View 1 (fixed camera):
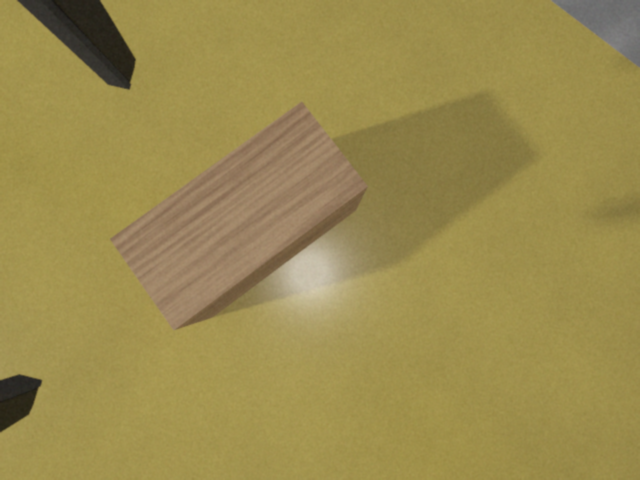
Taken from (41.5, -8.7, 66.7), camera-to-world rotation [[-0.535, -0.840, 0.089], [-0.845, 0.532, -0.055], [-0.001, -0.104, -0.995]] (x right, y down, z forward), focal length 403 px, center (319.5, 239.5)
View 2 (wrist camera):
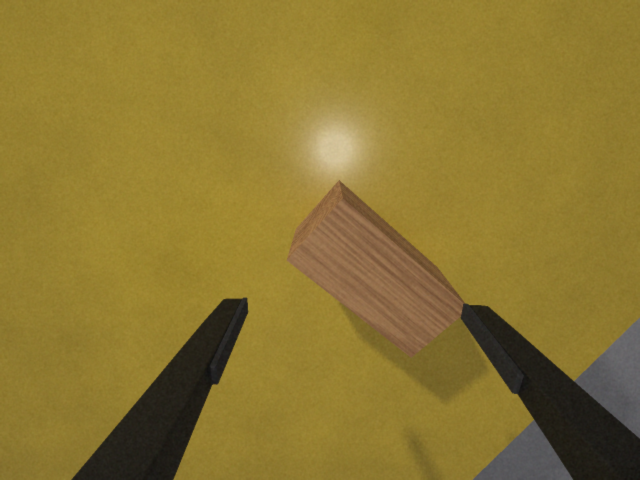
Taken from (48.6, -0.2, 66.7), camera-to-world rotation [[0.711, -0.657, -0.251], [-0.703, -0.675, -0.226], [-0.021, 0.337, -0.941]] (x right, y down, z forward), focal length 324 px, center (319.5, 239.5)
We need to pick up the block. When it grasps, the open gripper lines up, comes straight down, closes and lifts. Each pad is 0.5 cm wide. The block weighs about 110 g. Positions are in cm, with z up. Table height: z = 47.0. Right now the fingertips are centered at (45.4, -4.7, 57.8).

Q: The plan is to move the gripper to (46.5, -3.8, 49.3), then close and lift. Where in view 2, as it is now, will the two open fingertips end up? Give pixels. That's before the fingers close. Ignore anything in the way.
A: (284, 200) and (407, 203)

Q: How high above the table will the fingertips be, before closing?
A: 2.3 cm

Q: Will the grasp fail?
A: Yes
